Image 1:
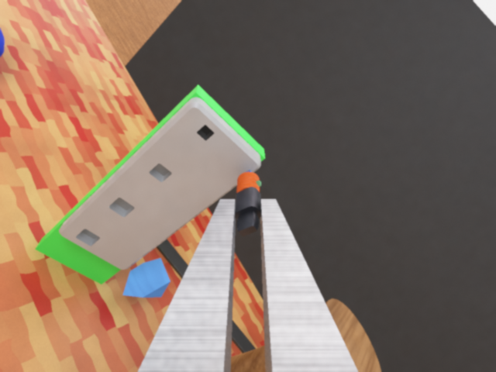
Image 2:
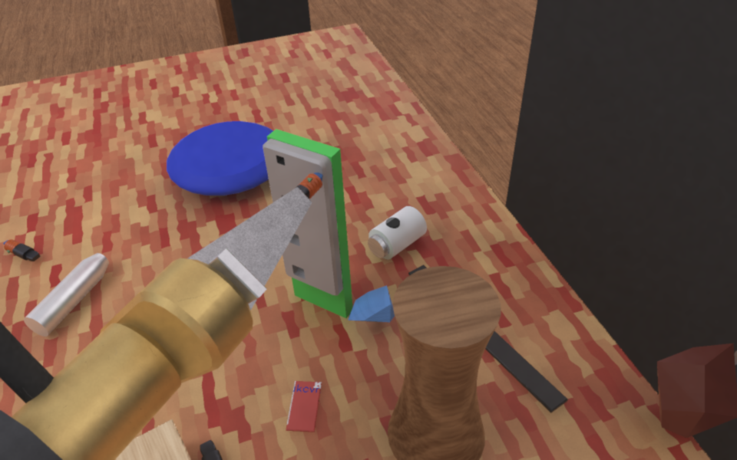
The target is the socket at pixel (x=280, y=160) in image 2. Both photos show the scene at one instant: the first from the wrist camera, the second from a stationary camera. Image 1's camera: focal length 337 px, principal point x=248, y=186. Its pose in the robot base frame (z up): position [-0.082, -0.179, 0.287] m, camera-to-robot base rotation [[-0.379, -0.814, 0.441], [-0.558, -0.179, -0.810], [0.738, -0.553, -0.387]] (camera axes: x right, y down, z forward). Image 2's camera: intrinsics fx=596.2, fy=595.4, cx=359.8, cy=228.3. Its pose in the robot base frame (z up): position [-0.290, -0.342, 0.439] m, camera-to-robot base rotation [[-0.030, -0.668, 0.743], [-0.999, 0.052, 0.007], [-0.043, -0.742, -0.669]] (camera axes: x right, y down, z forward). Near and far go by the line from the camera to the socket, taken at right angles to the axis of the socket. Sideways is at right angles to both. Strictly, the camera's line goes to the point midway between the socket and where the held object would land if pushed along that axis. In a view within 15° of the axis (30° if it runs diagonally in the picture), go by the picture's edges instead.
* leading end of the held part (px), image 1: x=248, y=173
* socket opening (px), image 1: x=205, y=132
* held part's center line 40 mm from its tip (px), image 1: x=247, y=229
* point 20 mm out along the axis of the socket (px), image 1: x=201, y=154
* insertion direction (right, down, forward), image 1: [-0.02, -0.59, 0.81]
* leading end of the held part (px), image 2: x=320, y=175
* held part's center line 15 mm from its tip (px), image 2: x=306, y=189
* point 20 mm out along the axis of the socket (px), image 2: x=260, y=177
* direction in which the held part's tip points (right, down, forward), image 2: [0.51, -0.62, 0.60]
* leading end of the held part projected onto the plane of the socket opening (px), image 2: x=321, y=174
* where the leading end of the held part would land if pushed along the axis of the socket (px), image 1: x=248, y=172

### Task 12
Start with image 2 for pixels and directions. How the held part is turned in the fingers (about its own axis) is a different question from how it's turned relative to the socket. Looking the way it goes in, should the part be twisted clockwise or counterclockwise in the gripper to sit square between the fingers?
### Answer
It should be twisted clockwise in the gripper.

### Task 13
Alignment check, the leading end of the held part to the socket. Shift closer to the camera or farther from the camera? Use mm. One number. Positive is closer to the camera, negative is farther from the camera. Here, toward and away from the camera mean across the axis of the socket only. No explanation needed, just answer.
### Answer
-19.9

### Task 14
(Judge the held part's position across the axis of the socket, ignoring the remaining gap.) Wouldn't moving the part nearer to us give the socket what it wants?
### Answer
No

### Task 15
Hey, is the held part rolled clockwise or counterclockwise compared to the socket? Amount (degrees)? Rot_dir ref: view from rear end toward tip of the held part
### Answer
clockwise, 12°

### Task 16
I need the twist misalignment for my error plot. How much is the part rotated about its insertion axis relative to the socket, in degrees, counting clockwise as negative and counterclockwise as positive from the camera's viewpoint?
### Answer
-12°
